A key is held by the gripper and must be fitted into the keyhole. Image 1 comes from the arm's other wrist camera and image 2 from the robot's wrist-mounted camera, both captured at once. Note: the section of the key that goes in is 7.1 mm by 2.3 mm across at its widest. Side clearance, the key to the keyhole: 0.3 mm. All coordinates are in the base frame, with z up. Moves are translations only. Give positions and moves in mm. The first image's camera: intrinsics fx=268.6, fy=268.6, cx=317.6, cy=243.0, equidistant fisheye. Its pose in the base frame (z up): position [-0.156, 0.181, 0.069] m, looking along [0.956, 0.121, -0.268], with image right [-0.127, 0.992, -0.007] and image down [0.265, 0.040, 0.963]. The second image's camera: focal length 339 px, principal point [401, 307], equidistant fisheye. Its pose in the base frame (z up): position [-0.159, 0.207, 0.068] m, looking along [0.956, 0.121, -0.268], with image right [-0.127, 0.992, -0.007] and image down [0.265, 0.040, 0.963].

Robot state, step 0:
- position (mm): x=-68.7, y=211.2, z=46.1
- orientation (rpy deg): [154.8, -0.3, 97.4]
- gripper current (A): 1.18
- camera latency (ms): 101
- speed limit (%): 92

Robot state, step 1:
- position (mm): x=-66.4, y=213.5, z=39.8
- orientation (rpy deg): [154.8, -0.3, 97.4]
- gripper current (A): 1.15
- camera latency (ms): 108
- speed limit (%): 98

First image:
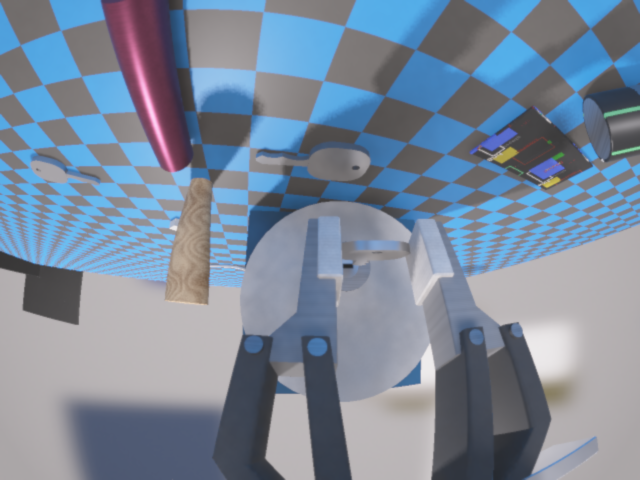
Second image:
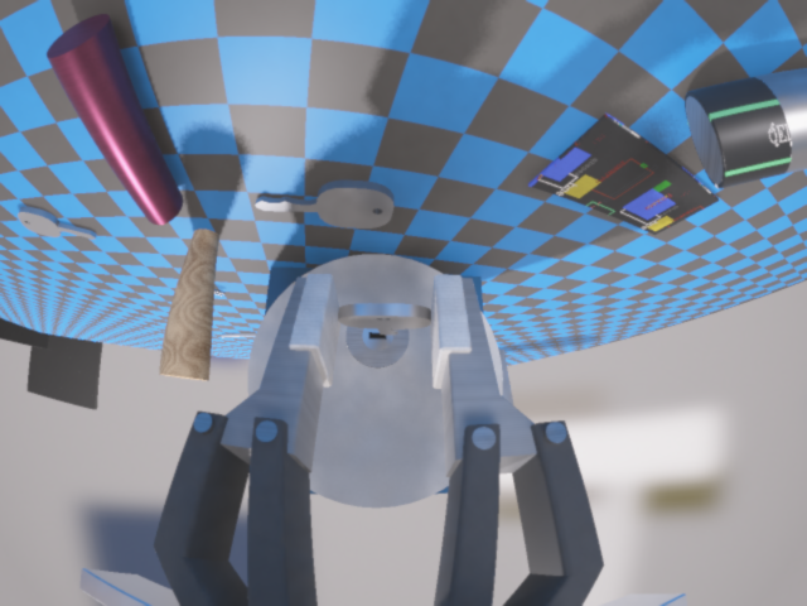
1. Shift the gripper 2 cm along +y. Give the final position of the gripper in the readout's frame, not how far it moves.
x=-66.4, y=233.5, z=39.8
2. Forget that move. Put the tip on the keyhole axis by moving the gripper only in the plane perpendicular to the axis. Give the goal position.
x=-66.4, y=209.1, z=39.8
